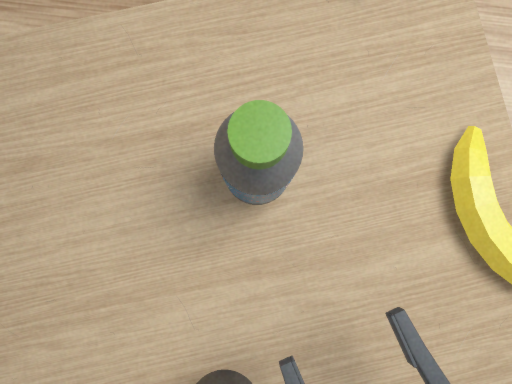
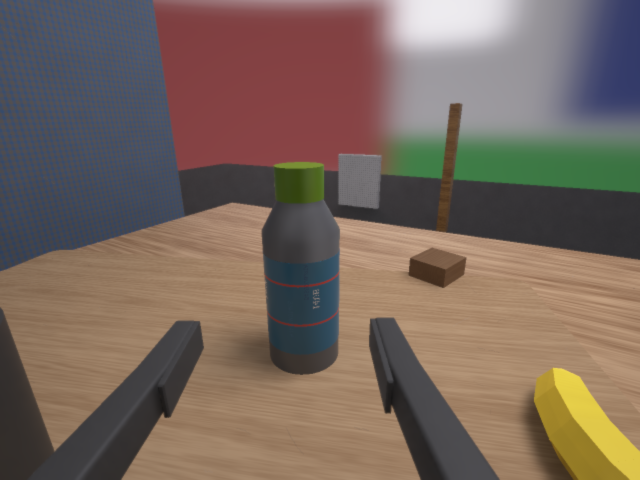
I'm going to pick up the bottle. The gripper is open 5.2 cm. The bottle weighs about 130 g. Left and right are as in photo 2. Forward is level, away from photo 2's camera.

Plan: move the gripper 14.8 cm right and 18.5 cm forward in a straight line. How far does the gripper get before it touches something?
All the way
